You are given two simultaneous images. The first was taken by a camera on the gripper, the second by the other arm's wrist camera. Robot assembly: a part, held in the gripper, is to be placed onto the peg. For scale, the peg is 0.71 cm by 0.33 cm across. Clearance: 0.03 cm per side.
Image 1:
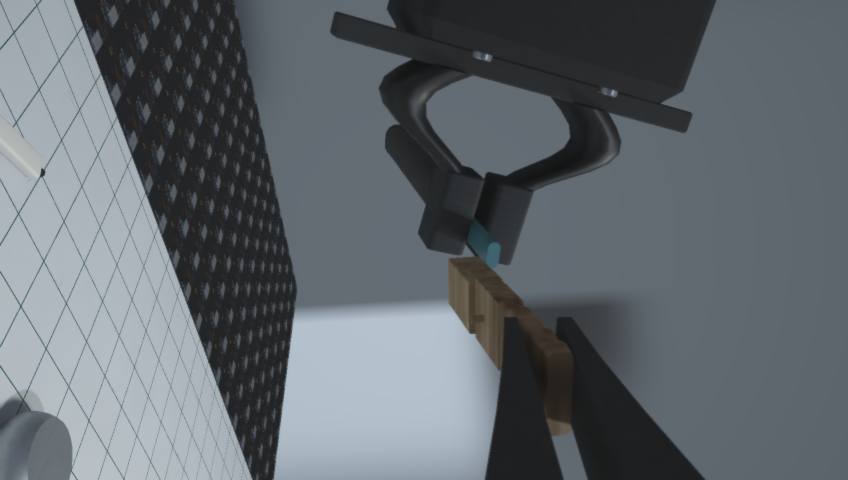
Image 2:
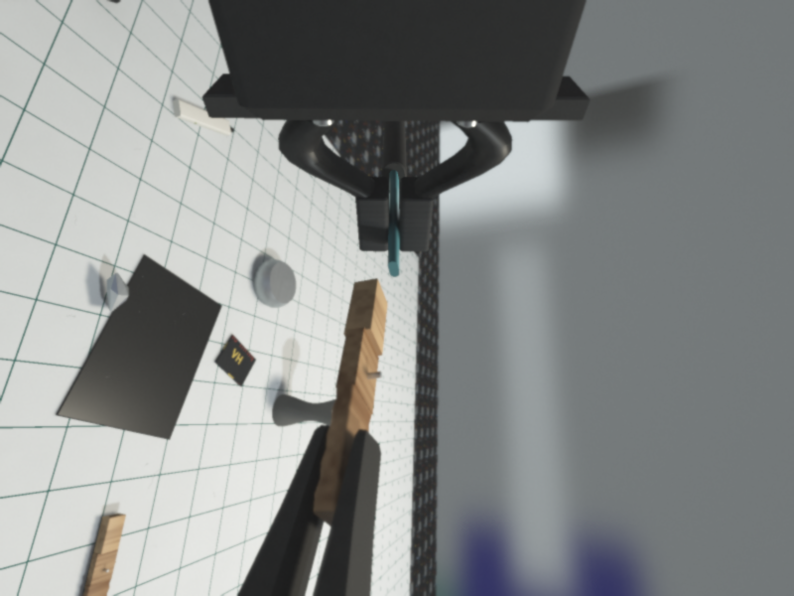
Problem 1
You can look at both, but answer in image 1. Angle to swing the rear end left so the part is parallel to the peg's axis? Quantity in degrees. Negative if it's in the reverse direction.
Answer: -1.4

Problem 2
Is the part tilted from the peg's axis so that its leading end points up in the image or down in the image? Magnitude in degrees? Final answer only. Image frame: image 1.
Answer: Down, 6.4°

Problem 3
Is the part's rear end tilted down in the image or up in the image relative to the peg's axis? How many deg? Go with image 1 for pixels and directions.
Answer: Up, 6.4°

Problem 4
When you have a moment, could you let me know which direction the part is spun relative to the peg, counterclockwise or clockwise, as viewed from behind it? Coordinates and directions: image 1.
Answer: Counterclockwise

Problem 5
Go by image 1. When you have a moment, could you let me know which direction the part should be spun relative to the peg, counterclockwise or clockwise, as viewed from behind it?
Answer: Clockwise

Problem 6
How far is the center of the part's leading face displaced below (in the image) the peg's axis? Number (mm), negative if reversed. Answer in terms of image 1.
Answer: +4.3

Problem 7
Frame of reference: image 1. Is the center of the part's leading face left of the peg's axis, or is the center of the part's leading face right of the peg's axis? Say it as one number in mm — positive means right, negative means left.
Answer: -8.9

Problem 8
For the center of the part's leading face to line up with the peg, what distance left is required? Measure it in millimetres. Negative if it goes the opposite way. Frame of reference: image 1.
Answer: -8.9
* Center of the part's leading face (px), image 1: (464,280)
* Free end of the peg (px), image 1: (493,255)
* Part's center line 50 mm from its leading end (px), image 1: (526,354)
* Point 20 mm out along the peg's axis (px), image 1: (518,285)
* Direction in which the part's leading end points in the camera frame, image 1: [-0.18, -0.22, 0.96]
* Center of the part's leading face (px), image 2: (371,293)
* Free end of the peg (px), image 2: (393,269)
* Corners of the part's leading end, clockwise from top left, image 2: (353,281), (377,277), (388,303), (365,307)
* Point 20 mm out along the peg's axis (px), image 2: (393,318)
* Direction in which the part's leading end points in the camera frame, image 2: [0.06, -0.68, 0.73]
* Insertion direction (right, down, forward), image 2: [0.01, -0.75, 0.66]
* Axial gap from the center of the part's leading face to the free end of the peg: 4.5 mm
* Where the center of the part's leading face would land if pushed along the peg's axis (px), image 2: (371,283)
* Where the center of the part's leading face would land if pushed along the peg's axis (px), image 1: (459,273)
